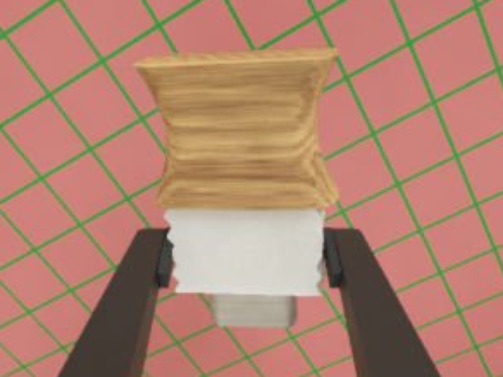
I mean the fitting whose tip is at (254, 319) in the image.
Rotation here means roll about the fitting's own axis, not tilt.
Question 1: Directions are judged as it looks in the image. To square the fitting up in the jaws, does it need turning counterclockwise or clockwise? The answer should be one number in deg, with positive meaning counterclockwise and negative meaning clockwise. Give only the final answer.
10
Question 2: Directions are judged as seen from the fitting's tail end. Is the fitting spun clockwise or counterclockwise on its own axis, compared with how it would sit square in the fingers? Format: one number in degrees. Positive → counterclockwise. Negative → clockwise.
-10
